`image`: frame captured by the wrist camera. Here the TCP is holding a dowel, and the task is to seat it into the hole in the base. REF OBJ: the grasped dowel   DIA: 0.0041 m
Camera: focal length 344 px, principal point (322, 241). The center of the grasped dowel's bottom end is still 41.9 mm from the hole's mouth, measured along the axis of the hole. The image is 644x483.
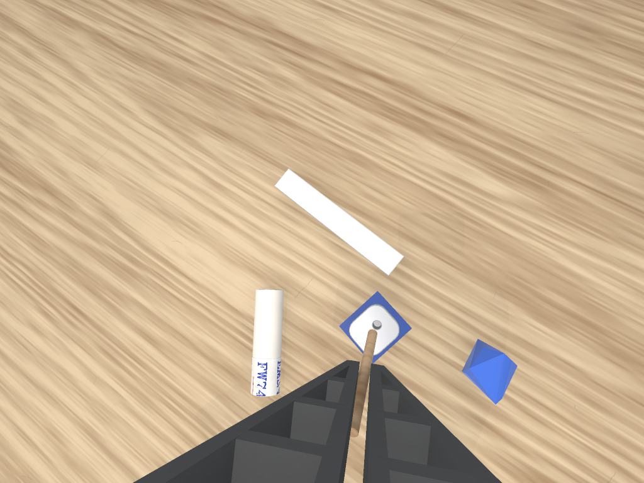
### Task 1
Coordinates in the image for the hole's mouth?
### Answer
(376, 325)

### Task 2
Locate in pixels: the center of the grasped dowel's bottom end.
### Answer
(372, 332)

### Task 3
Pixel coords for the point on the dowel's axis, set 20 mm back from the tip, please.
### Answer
(366, 365)

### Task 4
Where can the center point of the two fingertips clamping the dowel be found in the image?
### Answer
(364, 368)

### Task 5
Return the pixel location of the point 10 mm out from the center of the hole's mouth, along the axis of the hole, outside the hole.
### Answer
(376, 326)

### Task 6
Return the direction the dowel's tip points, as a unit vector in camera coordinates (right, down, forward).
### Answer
[0.26, -0.40, 0.88]

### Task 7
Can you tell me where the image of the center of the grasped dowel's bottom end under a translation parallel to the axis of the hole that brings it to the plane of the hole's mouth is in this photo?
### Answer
(375, 324)

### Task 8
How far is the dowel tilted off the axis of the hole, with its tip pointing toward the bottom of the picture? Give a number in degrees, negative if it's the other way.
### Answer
-32.2

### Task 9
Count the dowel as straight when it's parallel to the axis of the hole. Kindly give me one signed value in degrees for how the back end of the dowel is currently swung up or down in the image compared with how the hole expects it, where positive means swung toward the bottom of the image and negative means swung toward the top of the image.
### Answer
+32.2°

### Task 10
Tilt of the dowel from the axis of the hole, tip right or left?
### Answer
Right

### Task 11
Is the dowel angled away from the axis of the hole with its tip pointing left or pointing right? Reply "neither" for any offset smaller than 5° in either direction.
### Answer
Right
